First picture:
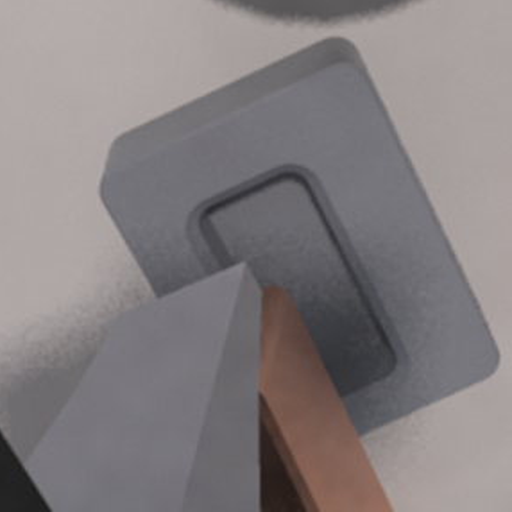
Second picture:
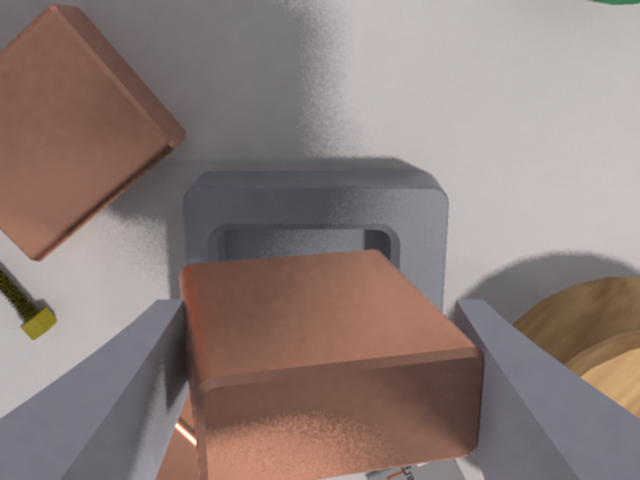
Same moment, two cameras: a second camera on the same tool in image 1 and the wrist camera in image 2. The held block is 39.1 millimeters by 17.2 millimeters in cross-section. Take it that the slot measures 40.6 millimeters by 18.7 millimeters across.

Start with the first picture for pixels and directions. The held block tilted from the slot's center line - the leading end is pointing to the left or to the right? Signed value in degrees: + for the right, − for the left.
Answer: 5
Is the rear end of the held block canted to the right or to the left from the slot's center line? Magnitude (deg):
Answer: left, 5°
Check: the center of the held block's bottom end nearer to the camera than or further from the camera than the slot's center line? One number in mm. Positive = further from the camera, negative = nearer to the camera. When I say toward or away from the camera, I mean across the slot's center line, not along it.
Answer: 4.4
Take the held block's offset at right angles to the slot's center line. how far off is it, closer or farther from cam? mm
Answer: farther, 4.4 mm
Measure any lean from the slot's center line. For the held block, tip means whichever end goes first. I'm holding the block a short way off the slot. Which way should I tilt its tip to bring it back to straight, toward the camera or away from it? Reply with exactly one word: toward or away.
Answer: toward
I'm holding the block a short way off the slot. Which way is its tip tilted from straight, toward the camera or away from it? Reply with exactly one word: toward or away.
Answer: away
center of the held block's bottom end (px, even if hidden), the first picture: (287, 429)
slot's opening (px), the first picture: (301, 300)
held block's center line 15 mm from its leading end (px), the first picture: (279, 471)
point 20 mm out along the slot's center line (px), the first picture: (309, 363)
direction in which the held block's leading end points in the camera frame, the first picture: [0.01, -0.08, 1.00]
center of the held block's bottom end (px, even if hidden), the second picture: (285, 297)
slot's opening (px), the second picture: (304, 270)
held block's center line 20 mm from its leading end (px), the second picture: (308, 342)
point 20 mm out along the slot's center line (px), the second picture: (301, 304)
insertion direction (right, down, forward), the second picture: [0.01, -0.30, 0.95]
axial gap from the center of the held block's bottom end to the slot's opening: 29.3 mm
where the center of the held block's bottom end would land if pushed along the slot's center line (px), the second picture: (291, 248)
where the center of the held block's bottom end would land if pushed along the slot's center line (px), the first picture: (278, 327)
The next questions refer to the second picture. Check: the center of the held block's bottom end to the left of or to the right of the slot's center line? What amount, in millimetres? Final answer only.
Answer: left, 3.3 mm
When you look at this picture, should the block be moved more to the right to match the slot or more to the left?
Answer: right
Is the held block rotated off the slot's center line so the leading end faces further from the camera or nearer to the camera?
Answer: further
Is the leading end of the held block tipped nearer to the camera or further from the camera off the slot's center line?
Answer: further
